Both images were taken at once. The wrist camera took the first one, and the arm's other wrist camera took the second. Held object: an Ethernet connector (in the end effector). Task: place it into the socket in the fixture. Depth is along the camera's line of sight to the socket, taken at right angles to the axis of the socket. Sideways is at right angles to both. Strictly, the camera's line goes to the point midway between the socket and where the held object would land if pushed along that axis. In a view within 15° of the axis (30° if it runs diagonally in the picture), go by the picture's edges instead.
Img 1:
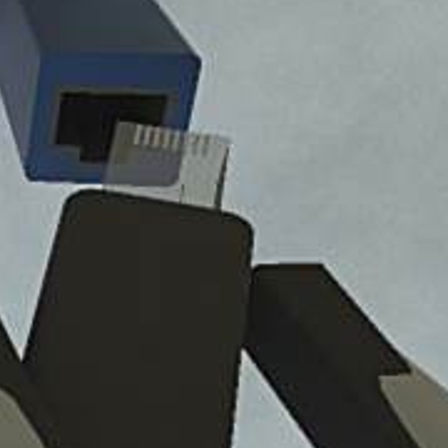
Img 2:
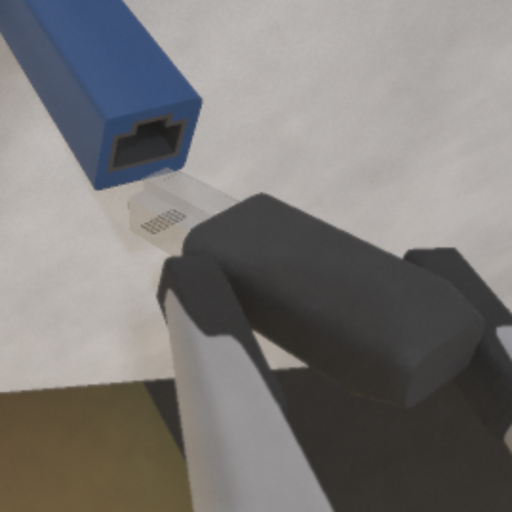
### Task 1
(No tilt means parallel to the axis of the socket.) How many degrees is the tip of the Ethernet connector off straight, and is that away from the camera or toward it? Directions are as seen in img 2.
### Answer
7°, away from the camera
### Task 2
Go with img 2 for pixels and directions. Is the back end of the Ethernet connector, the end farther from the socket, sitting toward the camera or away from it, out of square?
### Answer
Toward the camera
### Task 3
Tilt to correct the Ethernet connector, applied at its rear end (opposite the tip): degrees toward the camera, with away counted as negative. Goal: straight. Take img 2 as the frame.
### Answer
-7°
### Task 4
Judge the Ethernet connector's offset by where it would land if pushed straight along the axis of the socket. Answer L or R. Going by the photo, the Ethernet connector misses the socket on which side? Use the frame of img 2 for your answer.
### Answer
L
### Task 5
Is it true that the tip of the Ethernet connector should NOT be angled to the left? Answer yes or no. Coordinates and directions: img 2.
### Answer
yes
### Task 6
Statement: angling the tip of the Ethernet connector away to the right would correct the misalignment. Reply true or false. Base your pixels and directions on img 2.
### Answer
true
